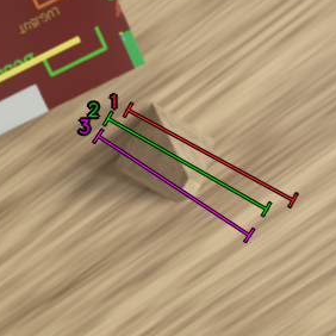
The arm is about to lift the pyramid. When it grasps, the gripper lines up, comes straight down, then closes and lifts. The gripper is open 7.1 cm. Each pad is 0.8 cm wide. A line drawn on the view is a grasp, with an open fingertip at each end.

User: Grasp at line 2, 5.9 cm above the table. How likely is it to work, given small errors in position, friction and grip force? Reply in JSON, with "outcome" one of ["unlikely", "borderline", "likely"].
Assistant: {"outcome": "likely"}
